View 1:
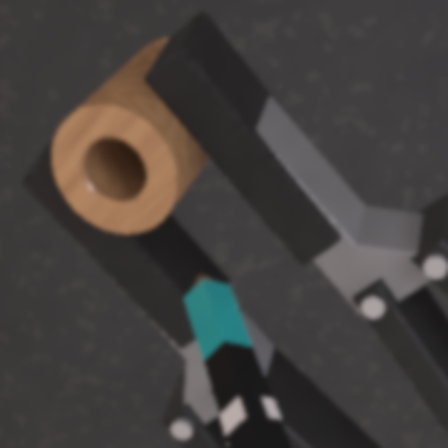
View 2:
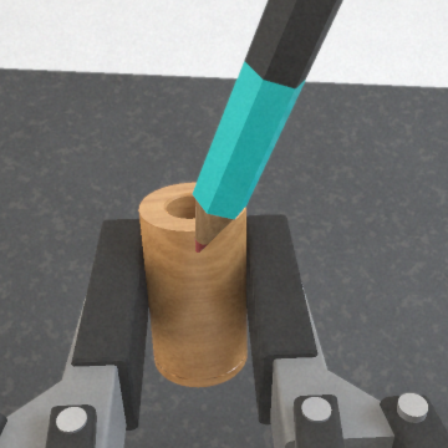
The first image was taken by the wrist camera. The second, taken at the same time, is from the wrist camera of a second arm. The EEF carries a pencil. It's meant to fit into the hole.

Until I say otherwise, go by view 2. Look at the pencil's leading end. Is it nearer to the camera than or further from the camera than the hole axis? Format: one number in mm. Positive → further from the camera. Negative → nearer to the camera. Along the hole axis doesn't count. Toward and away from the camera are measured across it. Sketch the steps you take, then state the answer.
View 2: leading end at (197, 250), hole at (192, 204)
View 1: leading end at (201, 276), hole at (114, 171)
Let g be the gap along the axis, d the offset away from view 2's camera, and s the offset to the right in view 2
s ≈ 0.5 mm
In view 2 it looks -8.3 mm out along the axis: 0.89 g + 0.45 d = -8.3
In view 1 it looks 23.1 mm across the axis (right is positive): -1.0 d + 0.1 s = 23.1
Solving: g = 2.3 mm, d = -23.0 mm
=> -23.0
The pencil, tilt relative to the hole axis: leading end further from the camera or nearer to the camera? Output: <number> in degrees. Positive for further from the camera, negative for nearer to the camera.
14
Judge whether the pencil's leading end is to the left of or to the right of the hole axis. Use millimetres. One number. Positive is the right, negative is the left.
0.5
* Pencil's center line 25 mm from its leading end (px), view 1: (220, 334)
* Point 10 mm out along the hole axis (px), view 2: (190, 161)
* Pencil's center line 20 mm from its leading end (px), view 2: (234, 164)
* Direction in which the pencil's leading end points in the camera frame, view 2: [-0.33, 0.71, 0.62]
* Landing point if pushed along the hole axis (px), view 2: (198, 262)
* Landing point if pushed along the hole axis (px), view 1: (204, 271)
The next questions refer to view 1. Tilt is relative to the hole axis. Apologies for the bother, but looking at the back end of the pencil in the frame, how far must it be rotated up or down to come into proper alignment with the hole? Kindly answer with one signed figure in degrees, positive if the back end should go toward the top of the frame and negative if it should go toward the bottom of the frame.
-2°
